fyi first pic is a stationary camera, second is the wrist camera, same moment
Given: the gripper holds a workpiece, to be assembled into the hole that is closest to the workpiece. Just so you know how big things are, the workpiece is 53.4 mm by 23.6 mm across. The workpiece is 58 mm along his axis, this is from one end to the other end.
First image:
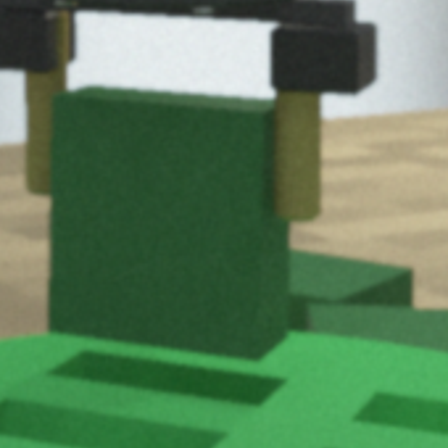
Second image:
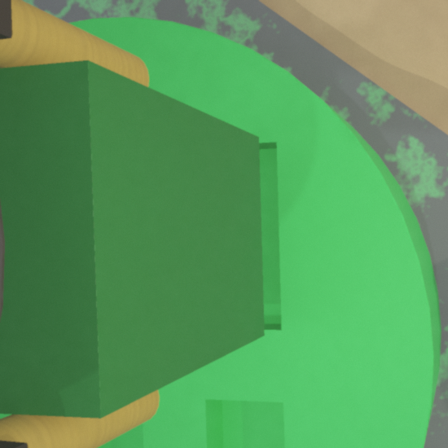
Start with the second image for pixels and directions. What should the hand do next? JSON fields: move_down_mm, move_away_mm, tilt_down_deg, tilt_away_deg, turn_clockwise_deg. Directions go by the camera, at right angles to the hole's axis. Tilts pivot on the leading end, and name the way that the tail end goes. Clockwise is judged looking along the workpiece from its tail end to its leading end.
{"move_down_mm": 0.0, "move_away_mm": -0.1, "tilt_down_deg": 0, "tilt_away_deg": 0, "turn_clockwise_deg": 0}
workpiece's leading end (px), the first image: (167, 335)
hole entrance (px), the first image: (166, 376)
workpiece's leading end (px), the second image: (221, 237)
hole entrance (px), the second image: (239, 237)
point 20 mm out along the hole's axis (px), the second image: (201, 238)
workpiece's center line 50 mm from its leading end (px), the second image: (68, 241)
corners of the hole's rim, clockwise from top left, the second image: (197, 146), (276, 141), (281, 330), (203, 329)
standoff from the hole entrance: 1.02 cm
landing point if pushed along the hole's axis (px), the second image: (238, 237)
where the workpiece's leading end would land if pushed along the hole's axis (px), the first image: (166, 376)
